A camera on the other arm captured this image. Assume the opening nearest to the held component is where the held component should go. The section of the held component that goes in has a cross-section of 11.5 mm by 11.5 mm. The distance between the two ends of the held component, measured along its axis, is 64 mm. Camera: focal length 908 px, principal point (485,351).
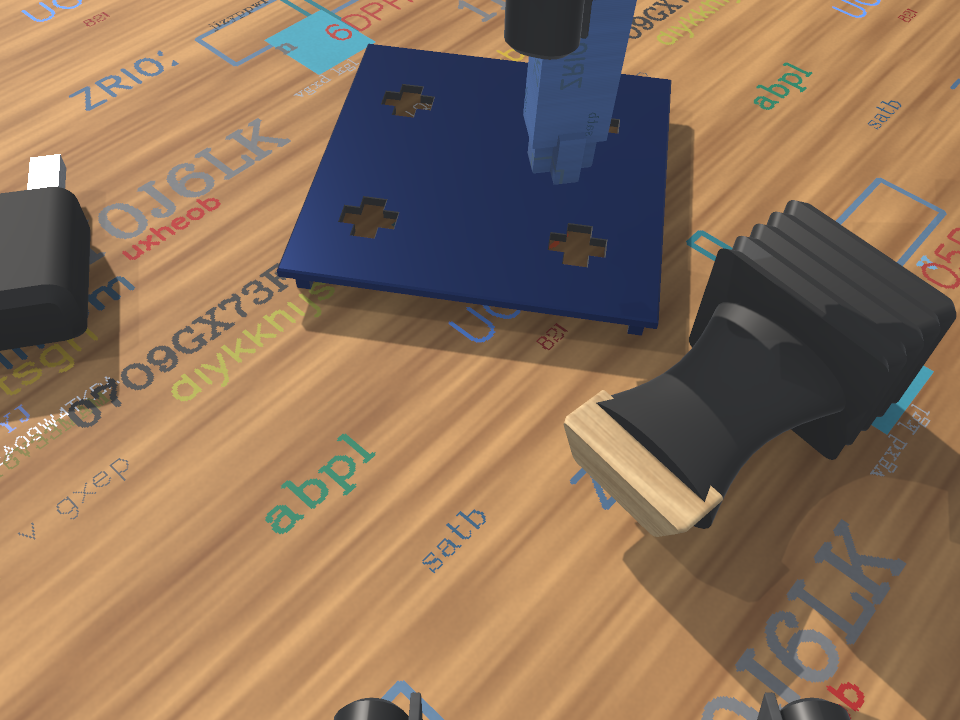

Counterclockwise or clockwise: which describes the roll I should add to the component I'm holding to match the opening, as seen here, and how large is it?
Clockwise, 19°.

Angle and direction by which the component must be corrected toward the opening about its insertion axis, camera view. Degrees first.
19° clockwise

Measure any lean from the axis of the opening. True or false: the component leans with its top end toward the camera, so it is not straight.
True

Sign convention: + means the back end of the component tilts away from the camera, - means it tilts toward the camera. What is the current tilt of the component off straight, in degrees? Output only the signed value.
-8

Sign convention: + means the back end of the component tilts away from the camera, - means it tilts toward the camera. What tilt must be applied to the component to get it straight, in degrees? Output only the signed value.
+8

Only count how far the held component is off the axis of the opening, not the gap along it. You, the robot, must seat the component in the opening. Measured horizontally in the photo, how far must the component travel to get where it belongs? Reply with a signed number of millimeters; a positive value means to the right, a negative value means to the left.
+5.9 mm

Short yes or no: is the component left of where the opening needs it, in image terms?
Yes
